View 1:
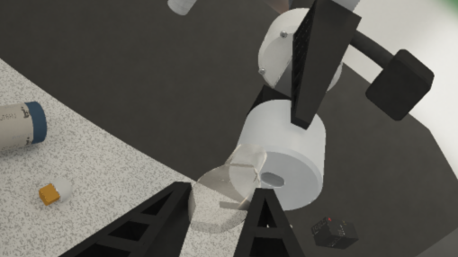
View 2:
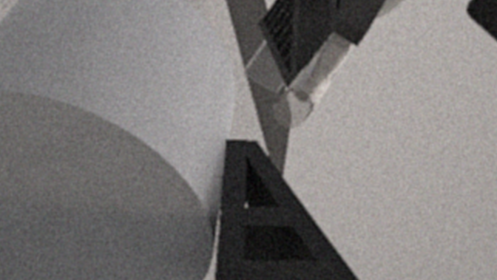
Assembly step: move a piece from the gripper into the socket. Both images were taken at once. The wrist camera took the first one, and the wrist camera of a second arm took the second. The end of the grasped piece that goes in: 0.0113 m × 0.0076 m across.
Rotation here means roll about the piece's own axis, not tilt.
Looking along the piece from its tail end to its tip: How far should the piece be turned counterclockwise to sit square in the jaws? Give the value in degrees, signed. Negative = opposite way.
1
